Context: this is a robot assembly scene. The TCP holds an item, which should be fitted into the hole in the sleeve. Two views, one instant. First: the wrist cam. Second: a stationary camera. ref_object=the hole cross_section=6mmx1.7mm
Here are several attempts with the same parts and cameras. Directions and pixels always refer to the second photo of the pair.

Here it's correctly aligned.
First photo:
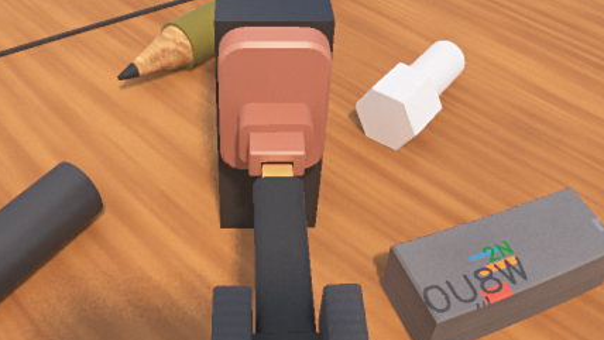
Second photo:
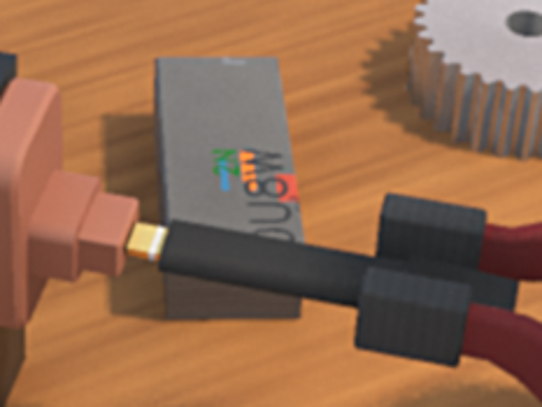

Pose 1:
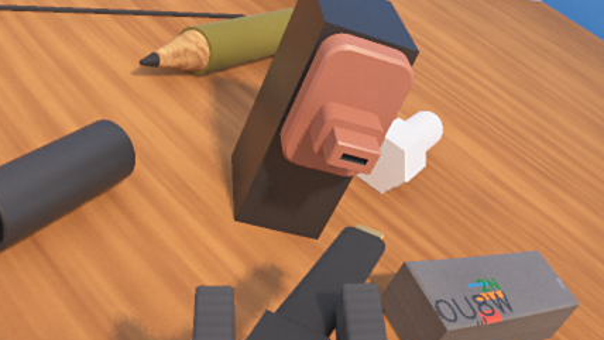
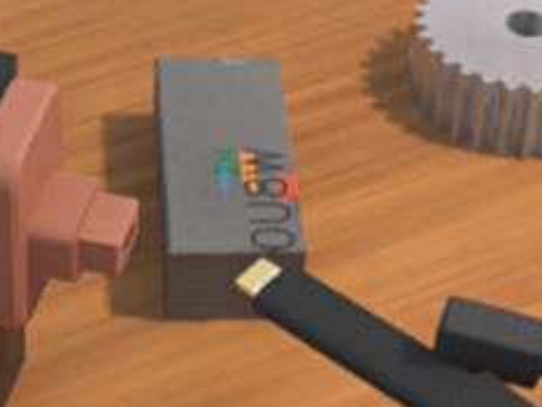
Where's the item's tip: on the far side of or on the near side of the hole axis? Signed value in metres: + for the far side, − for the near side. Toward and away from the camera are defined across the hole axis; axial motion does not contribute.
0.005
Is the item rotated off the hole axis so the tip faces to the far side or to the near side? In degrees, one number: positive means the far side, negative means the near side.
28
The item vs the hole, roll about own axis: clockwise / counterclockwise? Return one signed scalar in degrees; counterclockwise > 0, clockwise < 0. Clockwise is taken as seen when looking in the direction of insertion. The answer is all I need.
10
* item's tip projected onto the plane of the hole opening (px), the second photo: (132, 250)
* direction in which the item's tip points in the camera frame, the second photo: [-0.66, -0.41, 0.63]

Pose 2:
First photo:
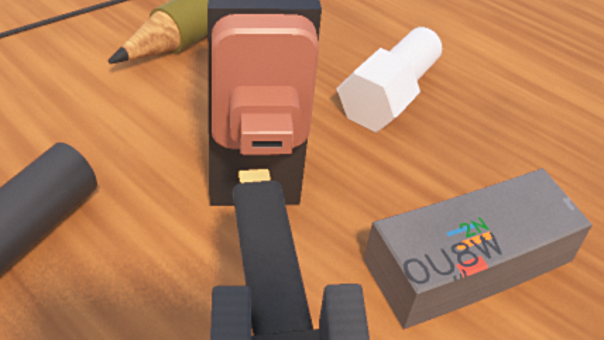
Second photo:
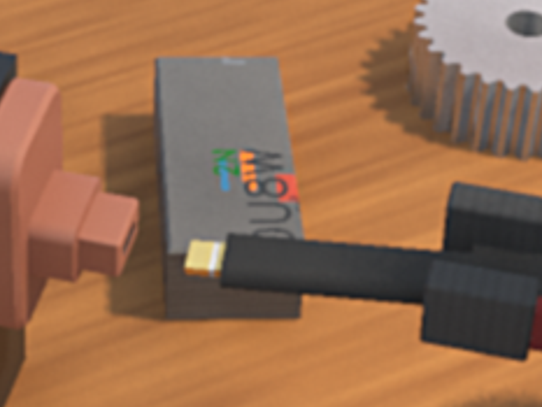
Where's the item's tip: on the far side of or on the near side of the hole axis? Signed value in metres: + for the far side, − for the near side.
-0.003
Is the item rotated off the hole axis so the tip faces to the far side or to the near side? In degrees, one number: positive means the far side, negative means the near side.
-1
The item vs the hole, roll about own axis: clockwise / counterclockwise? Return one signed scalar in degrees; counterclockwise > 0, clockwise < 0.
1
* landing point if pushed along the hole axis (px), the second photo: (123, 244)
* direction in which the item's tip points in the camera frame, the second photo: [-0.98, -0.08, 0.19]
